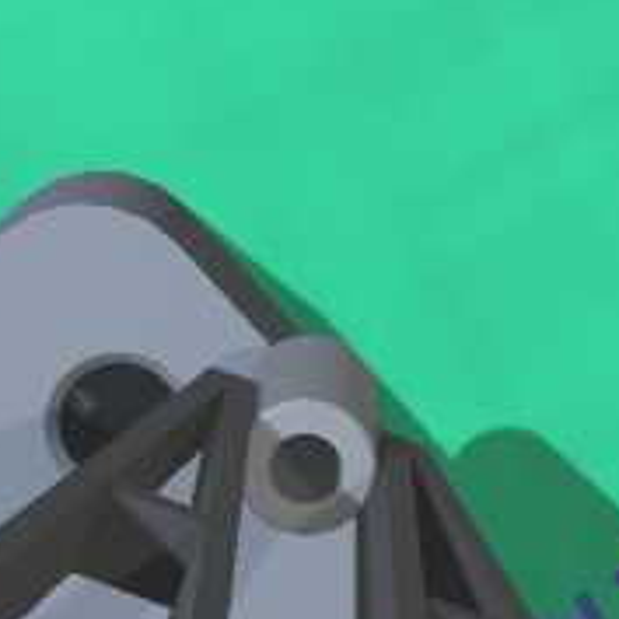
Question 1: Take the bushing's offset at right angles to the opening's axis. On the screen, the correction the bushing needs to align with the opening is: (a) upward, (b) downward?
(b) downward
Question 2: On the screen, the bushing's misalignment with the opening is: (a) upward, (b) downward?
(a) upward
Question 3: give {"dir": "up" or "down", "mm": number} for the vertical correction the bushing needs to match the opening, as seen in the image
{"dir": "down", "mm": 4.0}
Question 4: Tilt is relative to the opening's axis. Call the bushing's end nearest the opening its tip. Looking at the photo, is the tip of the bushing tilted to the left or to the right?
To the right.
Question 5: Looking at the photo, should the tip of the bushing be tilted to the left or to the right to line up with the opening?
To the left.
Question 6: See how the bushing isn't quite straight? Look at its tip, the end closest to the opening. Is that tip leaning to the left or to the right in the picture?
Right
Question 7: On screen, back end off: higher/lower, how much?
Lower, 3°
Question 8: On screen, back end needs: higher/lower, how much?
Higher, 3°
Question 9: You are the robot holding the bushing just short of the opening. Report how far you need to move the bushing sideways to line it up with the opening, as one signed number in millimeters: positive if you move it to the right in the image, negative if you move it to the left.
-13.5 mm
